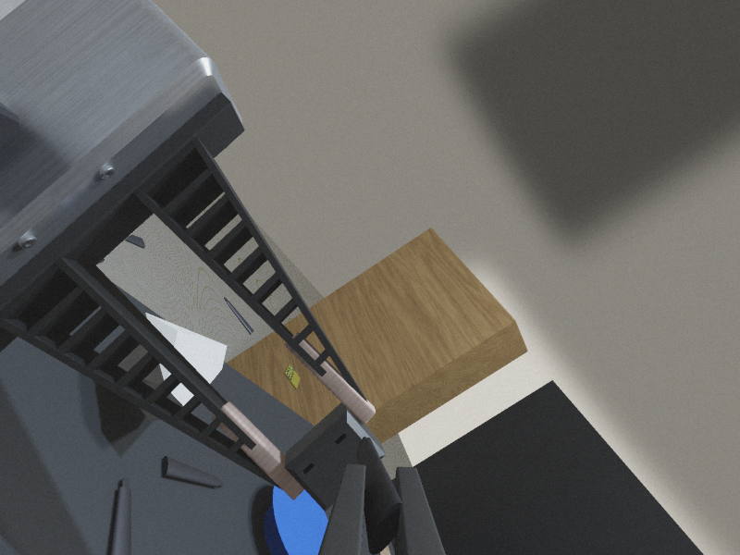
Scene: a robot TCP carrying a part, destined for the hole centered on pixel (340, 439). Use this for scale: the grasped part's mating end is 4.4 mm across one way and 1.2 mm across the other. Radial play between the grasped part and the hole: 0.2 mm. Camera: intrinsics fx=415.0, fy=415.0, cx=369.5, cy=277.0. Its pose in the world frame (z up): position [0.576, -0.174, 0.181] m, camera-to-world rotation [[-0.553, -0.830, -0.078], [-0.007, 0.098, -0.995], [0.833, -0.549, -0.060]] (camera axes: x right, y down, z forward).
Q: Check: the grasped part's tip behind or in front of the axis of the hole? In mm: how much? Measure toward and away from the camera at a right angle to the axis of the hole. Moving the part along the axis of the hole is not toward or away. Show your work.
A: Tip at [362, 440], hole at [340, 439]
Gap along the axis ≈ 8.0 mm
Pushed straight in, it lands at [359, 431]
Its miss has a component of 1.2 px toward the viewer
Scale that way ≈ 2.75 px/mm
Offset = 1.2 / 2.75 = 0.4 mm
So: in front, 0.4 mm
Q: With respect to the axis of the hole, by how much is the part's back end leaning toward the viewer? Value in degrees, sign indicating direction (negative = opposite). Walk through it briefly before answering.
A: If it were straight, the part would be seen about 22° from end-on
It's seen about 21° from end-on
Its back end leans 22 - 21 = 1° toward the viewer, so its tip points away from the viewer
So: +1
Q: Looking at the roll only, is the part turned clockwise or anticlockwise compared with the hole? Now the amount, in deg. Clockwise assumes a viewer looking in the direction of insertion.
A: anticlockwise, 17°
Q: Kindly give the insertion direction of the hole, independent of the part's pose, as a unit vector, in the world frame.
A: [0.00, -0.98, -0.19]
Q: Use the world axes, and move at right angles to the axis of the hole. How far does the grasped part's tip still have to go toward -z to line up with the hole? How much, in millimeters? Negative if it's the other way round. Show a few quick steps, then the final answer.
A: Move to the right ≈ -7.1 mm, along [-0.32, -0.18, 0.93]
Move away from the viewer ≈ 0.5 mm, along [-0.95, 0.06, -0.32]
z: -7.1 × 0.93 + 0.5 × -0.32 = -6.8 mm
So: +6.8
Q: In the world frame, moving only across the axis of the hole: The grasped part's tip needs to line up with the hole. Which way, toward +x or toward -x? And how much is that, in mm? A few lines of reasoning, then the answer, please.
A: Move to the right ≈ -7.1 mm, along [-0.32, -0.18, 0.93]
Move away from the viewer ≈ 0.5 mm, along [-0.95, 0.06, -0.32]
x: -7.1 × -0.32 + 0.5 × -0.95 = 1.8 mm
So: +x, 1.8 mm
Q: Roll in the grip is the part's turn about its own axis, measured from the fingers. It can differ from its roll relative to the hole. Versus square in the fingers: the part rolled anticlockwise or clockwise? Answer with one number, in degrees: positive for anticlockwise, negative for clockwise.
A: -30
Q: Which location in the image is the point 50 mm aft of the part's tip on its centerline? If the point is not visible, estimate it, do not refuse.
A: [385, 524]
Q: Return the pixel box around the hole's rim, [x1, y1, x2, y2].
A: [333, 433, 346, 445]
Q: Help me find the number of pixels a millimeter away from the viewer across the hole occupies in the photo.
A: 2.8
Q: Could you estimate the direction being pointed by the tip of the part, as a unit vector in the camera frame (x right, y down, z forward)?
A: [-0.12, 0.02, 0.99]
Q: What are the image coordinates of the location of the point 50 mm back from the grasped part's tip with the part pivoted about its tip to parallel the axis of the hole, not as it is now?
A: [391, 526]
